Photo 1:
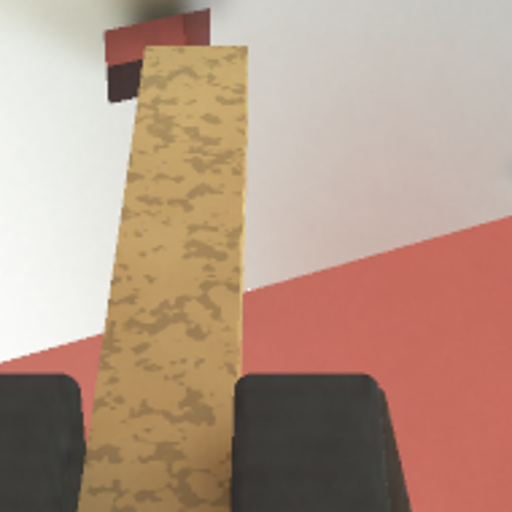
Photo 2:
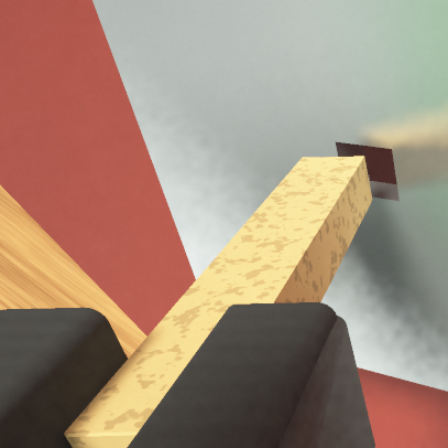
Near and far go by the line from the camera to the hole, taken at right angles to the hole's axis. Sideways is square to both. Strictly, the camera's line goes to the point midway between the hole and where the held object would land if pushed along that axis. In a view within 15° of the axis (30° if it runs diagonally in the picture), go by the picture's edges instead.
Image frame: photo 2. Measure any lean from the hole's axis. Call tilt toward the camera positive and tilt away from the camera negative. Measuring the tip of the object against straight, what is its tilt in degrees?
-23°
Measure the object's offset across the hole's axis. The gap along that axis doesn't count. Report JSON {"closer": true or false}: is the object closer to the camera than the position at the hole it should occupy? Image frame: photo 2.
{"closer": false}
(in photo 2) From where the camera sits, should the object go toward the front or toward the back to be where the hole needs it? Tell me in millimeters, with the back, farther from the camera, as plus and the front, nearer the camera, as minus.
-2.0 mm
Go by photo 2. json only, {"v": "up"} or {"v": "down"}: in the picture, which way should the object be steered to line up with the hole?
{"v": "down"}
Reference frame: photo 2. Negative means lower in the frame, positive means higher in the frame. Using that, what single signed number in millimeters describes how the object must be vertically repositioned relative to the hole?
-0.9 mm
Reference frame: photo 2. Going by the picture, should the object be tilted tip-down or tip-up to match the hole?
tip-down
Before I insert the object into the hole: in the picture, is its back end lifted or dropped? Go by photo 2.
Dropped
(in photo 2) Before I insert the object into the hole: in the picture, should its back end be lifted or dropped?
Lifted
